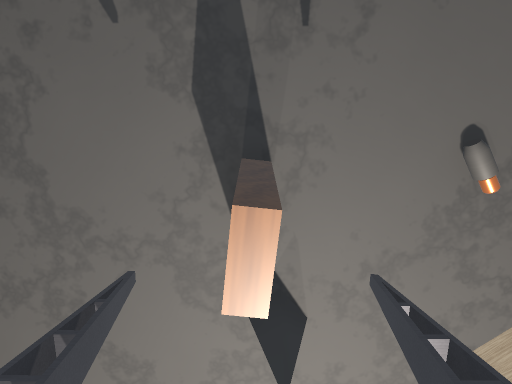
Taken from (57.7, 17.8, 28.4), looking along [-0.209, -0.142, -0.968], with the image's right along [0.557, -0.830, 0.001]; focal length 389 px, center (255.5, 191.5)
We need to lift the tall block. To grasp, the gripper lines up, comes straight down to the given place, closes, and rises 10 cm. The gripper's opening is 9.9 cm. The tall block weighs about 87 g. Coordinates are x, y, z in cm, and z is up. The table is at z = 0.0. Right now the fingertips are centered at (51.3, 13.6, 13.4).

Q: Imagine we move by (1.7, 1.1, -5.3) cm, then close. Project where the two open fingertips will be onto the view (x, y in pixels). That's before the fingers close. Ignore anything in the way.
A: (162, 197) and (345, 199)

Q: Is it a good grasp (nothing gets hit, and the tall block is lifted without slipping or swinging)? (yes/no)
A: yes
